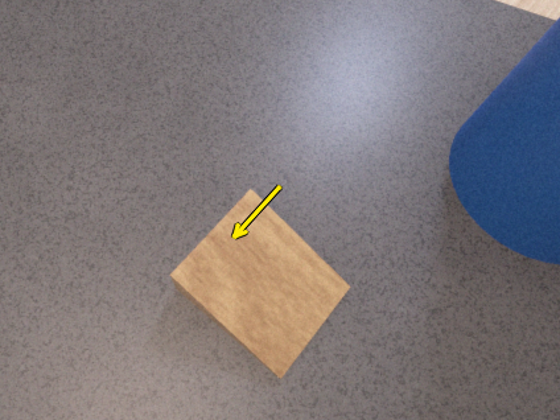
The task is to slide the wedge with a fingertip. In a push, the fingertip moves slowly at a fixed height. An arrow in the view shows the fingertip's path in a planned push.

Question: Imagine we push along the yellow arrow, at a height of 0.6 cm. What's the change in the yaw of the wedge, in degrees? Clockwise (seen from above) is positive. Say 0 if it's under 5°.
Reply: -23
